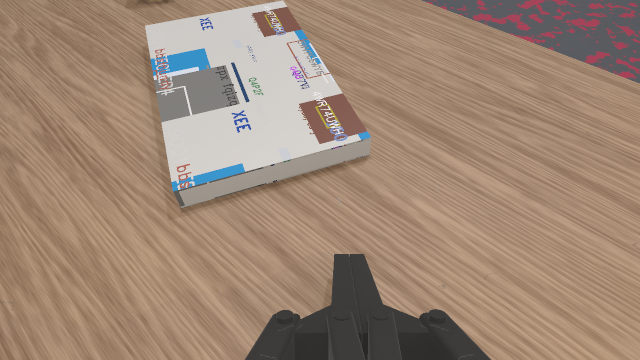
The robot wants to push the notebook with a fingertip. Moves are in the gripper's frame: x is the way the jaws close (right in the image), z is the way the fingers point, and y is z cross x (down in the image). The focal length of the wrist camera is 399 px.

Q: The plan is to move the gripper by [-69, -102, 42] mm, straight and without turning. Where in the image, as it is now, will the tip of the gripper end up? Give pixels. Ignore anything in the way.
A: [182, 2]

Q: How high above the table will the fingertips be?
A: 61 mm

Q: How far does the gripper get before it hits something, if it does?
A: All the way
